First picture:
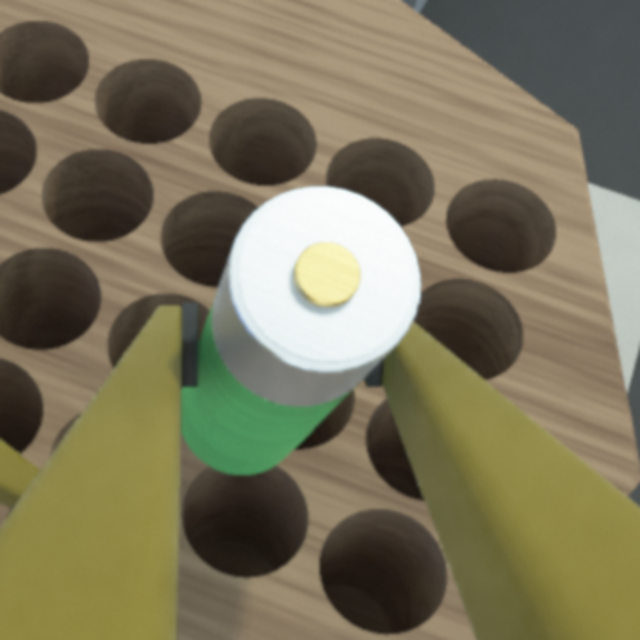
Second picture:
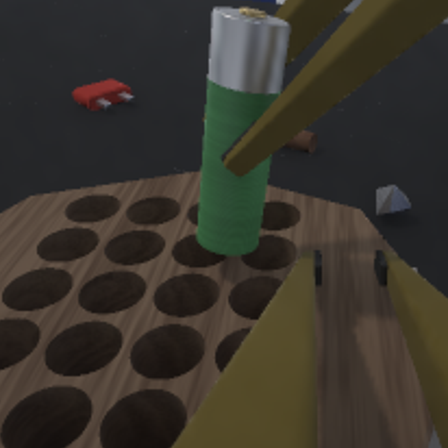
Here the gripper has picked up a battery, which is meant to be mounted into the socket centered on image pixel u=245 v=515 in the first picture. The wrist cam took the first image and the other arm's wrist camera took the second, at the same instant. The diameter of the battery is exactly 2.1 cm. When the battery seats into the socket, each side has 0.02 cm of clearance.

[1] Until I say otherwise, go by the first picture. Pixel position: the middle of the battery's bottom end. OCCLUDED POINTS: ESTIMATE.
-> [240, 413]
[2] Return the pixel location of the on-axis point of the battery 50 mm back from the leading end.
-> [293, 328]
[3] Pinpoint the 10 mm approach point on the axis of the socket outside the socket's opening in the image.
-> [249, 495]
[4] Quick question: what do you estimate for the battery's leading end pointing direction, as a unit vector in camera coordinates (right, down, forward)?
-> [-0.11, 0.24, 0.96]
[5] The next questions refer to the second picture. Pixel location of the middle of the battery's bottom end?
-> [227, 240]
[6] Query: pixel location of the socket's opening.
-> [268, 252]
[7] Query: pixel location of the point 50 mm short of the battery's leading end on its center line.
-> [244, 92]
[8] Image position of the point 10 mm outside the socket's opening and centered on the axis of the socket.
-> [267, 229]
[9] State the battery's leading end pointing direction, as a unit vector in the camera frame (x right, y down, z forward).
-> [-0.20, 0.82, 0.54]
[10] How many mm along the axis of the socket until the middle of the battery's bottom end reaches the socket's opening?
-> 9.6 mm
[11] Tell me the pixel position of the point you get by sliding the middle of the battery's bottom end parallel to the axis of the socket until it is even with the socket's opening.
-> [230, 261]
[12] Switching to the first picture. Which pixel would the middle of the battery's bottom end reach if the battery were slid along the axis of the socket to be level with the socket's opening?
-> [236, 435]
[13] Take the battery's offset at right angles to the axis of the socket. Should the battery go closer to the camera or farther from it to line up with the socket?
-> Closer
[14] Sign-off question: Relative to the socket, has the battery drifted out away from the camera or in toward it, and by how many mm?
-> Out away from the camera, 14.1 mm
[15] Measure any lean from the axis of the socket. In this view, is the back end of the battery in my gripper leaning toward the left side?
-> No
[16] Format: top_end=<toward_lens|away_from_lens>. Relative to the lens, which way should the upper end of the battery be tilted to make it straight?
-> top_end=away_from_lens
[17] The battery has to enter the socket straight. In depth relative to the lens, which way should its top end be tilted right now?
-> Away from the lens
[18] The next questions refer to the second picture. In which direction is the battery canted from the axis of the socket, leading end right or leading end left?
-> left
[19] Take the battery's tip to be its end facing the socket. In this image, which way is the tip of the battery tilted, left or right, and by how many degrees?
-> Left, 10 degrees
